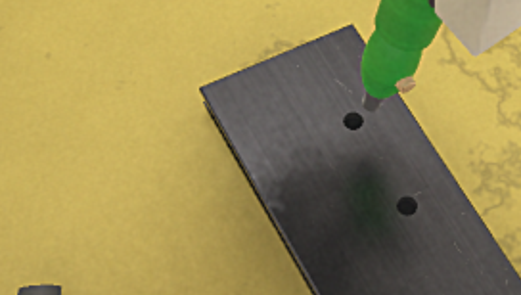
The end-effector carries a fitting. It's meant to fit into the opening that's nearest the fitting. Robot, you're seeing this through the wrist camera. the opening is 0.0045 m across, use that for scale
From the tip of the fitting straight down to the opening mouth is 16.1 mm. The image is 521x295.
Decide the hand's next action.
Tilt the fitting's rear end 8.2° to the left and 5.2° nearer to the camera, pivoting on its lower end. Move the fitting 3.2 mm to the left and 3.4 mm further from the camera. Then slide it straight in.
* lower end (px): (371, 103)
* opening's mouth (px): (353, 121)
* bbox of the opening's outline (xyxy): [343, 112, 363, 130]
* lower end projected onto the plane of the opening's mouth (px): (366, 136)
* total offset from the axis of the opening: 4.7 mm
